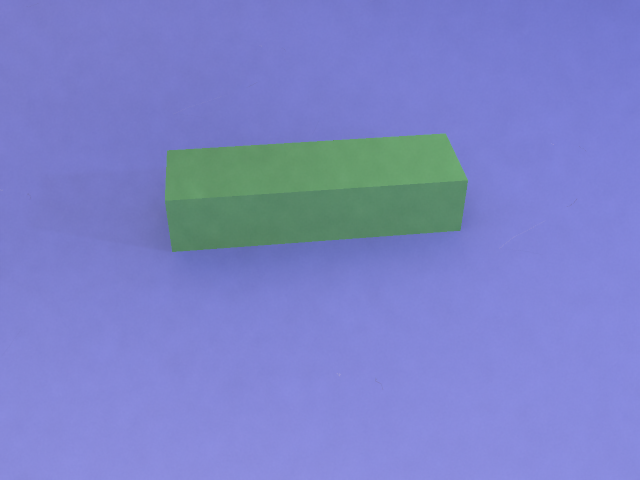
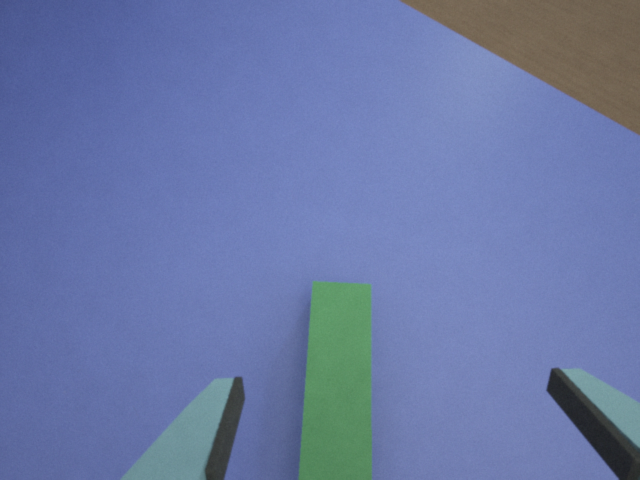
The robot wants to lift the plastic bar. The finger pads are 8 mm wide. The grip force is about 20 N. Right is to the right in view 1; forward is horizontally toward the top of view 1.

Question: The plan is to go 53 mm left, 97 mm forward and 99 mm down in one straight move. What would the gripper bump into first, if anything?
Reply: Nothing
